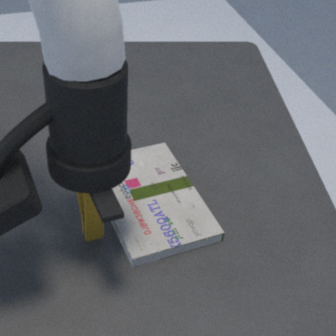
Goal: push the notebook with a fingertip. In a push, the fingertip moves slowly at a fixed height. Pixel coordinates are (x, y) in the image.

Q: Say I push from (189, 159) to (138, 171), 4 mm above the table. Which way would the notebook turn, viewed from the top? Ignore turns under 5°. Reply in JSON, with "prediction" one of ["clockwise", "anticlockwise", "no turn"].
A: {"prediction": "anticlockwise"}
